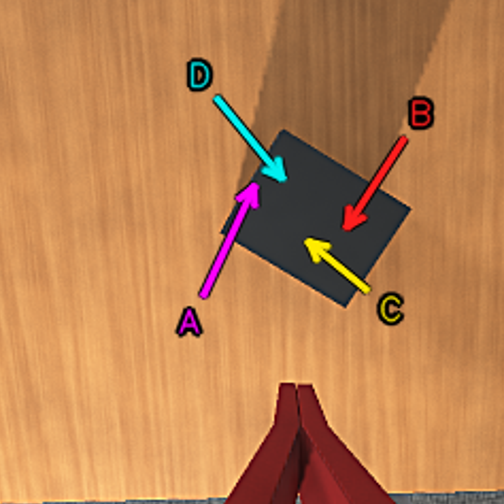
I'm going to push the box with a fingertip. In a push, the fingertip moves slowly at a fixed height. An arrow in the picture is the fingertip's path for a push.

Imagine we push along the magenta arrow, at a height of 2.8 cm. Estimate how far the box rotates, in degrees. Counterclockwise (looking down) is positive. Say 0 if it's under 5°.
-41
